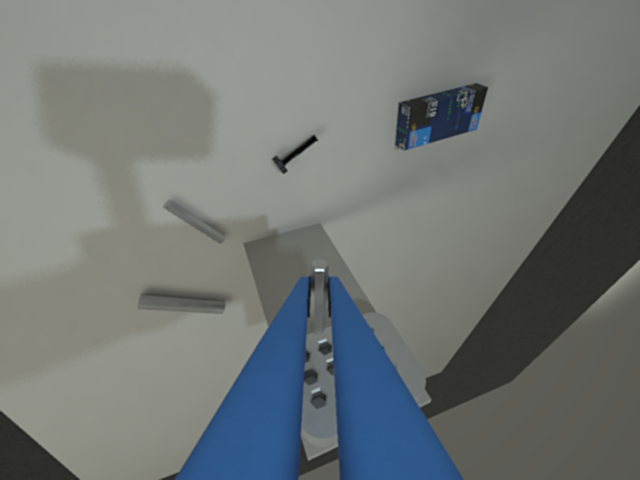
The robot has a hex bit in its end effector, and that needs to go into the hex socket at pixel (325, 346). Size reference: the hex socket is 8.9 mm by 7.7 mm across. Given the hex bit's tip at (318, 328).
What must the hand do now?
Turn the hex bit 21 degrees counterclockwise, as seen from its tail end. Shift the hex bit 4 mm right and 3 mm to the near side. Then guide it straight in.
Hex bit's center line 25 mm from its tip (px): (318, 302)
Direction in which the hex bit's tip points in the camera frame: [-0.02, 0.75, 0.66]
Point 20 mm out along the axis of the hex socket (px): (325, 328)
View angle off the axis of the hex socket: 28 degrees
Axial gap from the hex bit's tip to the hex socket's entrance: 15 mm
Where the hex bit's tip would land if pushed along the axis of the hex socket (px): (318, 342)
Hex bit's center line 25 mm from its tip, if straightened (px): (317, 302)
